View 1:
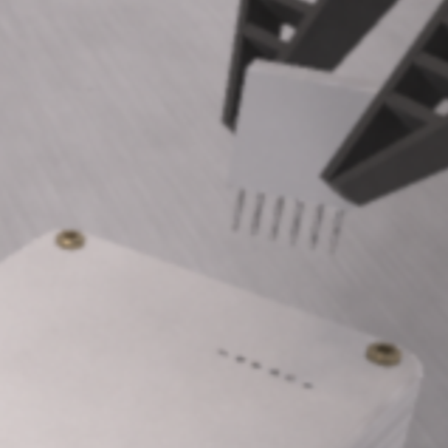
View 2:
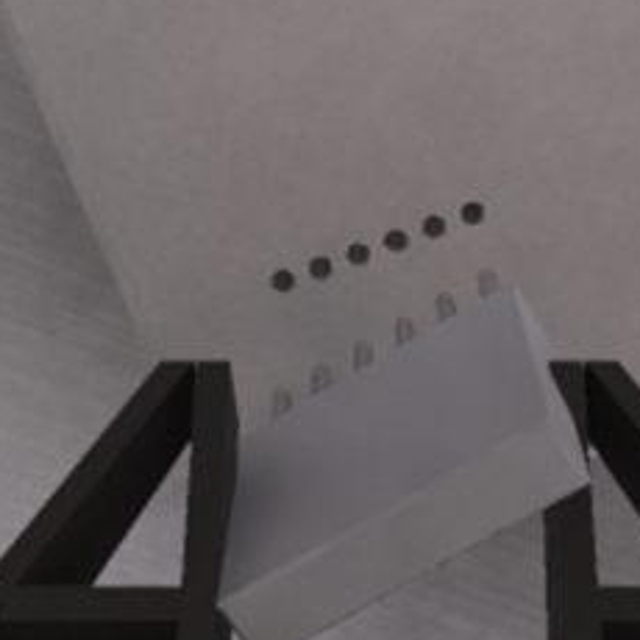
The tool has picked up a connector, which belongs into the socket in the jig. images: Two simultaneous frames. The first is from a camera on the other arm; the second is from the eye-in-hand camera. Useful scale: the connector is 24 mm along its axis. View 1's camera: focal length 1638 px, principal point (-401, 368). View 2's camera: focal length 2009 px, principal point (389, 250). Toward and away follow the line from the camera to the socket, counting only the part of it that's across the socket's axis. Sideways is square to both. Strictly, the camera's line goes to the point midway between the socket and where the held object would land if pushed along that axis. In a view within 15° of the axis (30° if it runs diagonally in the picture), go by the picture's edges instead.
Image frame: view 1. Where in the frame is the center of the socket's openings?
(265, 368)
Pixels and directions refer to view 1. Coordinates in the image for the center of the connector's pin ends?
(282, 240)
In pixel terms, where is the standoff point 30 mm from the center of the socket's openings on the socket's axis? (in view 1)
(306, 177)
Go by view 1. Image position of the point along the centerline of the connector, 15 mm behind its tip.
(303, 137)
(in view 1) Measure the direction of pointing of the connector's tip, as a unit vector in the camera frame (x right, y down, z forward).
[0.03, 0.85, 0.52]
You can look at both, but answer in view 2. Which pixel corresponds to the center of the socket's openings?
(376, 248)
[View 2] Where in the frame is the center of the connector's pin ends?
(383, 337)
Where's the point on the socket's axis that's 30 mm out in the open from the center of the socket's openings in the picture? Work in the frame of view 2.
(380, 436)
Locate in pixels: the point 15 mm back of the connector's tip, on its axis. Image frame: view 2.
(393, 459)
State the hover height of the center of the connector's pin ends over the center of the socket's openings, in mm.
20.9
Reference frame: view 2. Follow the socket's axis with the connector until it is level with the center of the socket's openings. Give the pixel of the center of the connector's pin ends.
(380, 221)
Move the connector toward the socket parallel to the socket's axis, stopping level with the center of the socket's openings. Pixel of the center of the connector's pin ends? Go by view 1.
(255, 370)
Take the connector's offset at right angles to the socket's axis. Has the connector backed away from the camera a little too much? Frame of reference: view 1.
No
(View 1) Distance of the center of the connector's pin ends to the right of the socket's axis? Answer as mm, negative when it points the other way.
-1.3
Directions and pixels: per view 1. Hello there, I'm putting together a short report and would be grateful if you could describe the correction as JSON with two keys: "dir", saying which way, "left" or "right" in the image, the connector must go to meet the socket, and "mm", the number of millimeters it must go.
{"dir": "right", "mm": 1.3}
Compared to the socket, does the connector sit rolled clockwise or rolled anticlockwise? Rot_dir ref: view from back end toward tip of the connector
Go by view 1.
anticlockwise
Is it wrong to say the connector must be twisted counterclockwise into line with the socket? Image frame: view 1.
Yes
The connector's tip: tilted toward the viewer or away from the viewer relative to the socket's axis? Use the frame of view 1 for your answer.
toward
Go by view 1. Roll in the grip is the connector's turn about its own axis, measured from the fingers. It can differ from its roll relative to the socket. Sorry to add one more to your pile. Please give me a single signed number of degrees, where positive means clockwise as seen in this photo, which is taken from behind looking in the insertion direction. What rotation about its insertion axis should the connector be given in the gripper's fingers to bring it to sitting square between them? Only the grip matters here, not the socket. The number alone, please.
31
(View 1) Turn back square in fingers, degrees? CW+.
+31°
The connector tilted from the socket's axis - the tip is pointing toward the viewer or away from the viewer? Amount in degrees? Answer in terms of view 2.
1 deg toward
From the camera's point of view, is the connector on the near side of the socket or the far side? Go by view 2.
The near side.
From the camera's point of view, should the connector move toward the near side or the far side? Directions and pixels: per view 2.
Toward the far side.
